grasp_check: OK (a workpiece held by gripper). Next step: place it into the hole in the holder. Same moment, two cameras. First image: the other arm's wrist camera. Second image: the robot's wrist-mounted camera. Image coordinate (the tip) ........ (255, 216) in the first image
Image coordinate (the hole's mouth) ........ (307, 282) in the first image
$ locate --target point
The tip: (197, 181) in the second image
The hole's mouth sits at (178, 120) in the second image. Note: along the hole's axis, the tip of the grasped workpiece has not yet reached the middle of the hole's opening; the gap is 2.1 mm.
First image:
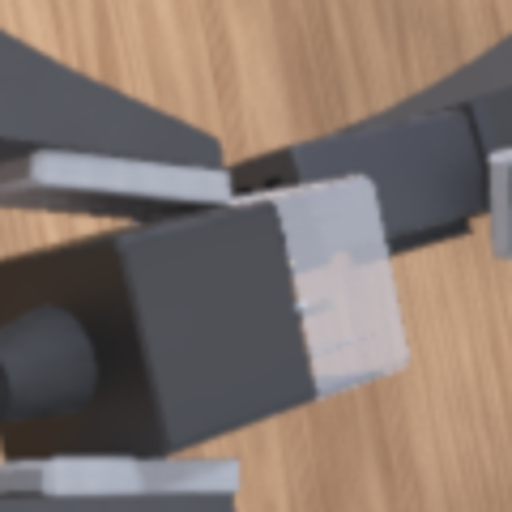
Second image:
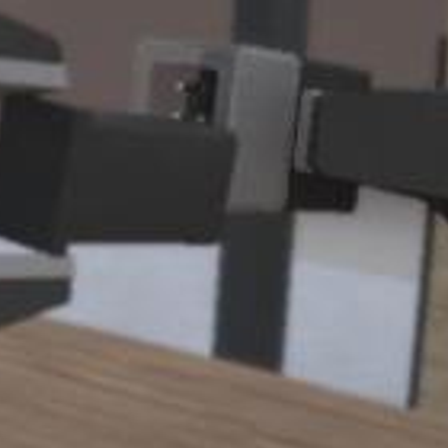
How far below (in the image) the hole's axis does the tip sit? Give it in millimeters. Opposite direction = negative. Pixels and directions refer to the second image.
5.8
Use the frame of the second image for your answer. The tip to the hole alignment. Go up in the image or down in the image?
Up
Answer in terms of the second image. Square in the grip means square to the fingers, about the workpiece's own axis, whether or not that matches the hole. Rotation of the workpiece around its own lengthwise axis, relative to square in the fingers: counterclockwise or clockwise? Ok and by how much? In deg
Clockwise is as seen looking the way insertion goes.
17.3° clockwise
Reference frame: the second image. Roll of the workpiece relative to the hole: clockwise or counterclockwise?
Clockwise
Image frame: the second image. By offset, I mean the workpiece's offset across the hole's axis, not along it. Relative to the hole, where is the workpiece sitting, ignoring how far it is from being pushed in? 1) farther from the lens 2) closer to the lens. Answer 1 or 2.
2
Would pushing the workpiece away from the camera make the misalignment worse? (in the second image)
No
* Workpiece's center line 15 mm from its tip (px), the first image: (382, 184)
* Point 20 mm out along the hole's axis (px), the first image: (472, 233)
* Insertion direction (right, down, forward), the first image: [-0.69, 0.34, -0.63]
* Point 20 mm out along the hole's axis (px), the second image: (33, 106)
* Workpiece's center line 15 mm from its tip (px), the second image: (89, 175)
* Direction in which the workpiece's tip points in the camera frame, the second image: [0.74, -0.08, 0.67]
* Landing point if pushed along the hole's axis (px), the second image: (211, 182)
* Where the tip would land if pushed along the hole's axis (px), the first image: (236, 221)
